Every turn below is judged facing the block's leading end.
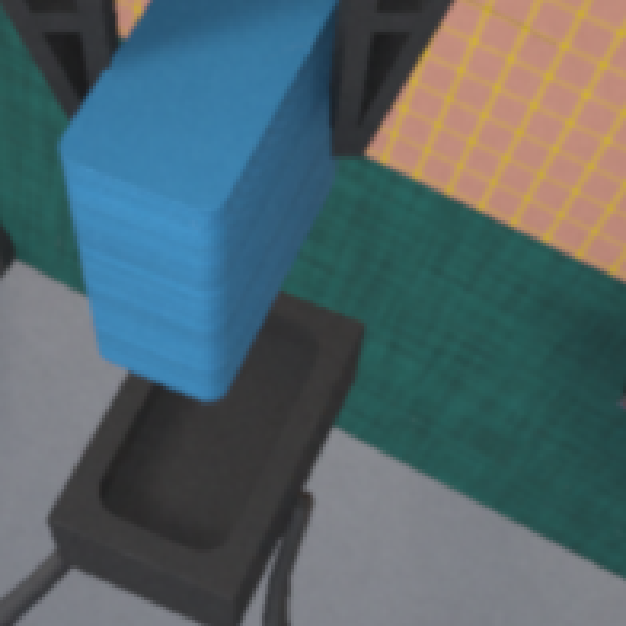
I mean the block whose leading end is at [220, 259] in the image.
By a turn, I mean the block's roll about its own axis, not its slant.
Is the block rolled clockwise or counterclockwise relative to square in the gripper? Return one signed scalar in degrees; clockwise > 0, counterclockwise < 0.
-25
